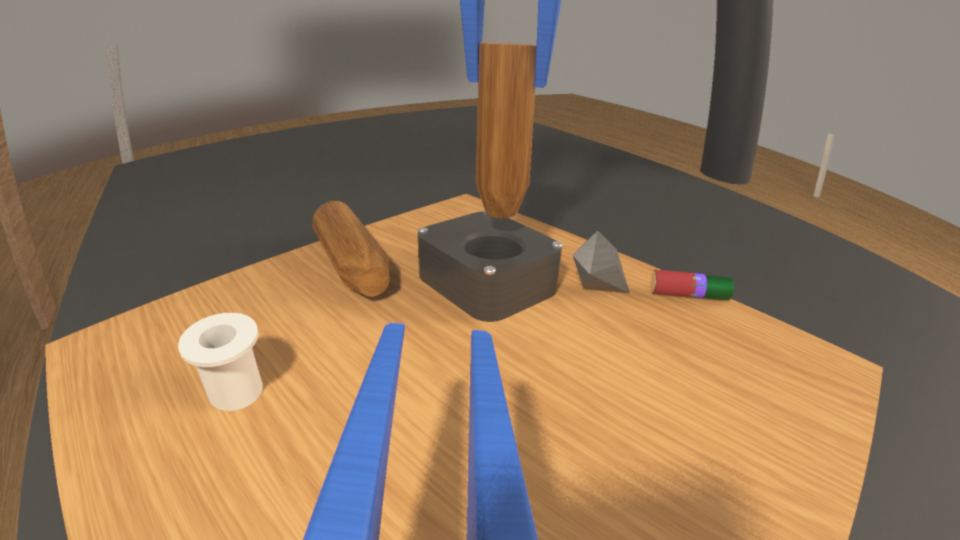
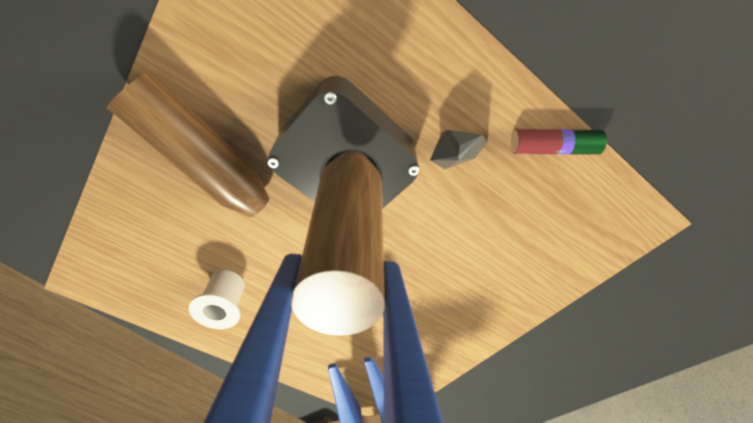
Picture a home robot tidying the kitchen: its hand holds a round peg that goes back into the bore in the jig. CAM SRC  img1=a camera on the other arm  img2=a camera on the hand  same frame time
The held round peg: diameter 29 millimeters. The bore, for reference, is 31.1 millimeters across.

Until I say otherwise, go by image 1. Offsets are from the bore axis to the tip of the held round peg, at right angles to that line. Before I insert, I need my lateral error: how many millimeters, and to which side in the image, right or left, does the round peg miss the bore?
3.3 mm, right
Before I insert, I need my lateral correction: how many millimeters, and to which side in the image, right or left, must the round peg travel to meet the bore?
3.3 mm, left
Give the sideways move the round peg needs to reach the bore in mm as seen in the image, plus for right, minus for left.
-3.3 mm
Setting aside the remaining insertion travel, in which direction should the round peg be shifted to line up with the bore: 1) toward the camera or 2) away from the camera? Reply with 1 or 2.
1
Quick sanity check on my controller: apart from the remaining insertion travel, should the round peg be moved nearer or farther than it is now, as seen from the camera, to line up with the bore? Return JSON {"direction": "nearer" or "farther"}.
{"direction": "nearer"}
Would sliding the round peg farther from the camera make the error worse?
Yes
